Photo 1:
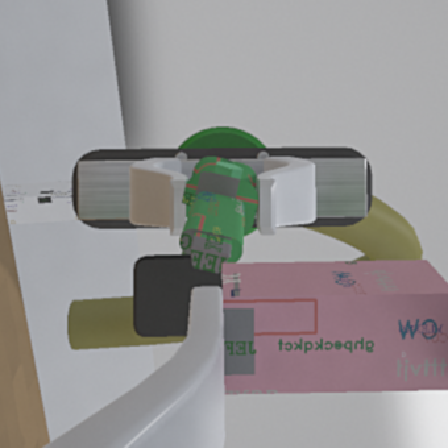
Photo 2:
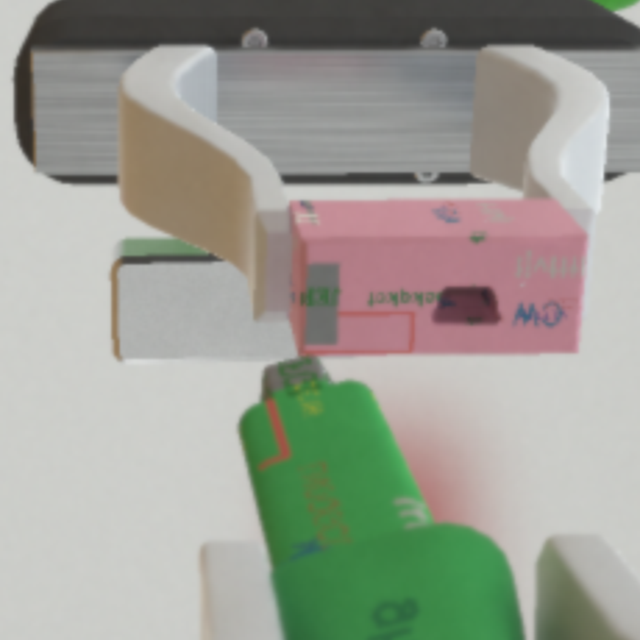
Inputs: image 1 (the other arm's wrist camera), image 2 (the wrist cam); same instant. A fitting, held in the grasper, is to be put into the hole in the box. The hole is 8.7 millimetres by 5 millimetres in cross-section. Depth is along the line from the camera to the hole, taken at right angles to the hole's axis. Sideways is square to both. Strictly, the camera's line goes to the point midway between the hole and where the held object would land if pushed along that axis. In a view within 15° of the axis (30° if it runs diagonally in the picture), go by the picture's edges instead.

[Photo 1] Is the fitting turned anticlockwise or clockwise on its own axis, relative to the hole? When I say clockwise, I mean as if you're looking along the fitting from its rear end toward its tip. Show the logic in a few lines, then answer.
Across its tip, its midline runs from [188, 255] to [227, 265]
Matched to the hole, that would run from [188, 260] to [228, 260]
So it's rolled about 14° anticlockwise
Answer: anticlockwise

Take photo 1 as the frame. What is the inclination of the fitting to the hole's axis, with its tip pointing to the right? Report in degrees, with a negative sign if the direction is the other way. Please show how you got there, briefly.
Tip at [208, 260]
50 mm back along its center line: [219, 204]
If it were straight, that would be at [211, 201]
The difference has a component of 7.1 px to the right
At about 3.58 px/mm, that's 7.1 / 3.58 = 2.0 mm
Its rear end leans asin(2.0 / 50) = 2° that way, so its tip points to the left
Answer: -2

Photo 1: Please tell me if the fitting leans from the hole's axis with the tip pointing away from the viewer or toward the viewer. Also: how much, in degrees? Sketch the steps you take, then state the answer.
Tip at [208, 260]
50 mm back along its center line: [219, 204]
If it were straight, that would be at [211, 201]
The difference has a component of 5.1 px away from the viewer
At about 3.49 px/mm, that's 5.1 / 3.49 = 1.5 mm
Its rear end leans asin(1.5 / 50) = 2° that way, so its tip points toward the viewer
Answer: 2° toward

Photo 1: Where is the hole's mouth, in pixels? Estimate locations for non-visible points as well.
[340, 297]

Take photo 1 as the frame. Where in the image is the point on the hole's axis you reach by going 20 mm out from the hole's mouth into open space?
[323, 259]

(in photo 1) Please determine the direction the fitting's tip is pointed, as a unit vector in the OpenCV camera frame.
[-0.03, 0.12, -0.99]

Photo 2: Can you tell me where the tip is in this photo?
[293, 378]

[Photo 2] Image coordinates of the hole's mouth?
[466, 305]

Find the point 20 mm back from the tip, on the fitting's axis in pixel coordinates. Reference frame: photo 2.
[322, 461]

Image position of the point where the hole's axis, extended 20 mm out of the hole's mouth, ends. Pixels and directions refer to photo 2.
[505, 372]

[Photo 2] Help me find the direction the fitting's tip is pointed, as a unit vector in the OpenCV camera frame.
[-0.08, -0.27, 0.96]

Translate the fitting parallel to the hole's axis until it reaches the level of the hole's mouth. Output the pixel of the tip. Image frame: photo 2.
[276, 305]

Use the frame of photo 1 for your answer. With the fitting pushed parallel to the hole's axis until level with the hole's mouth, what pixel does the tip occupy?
[206, 301]
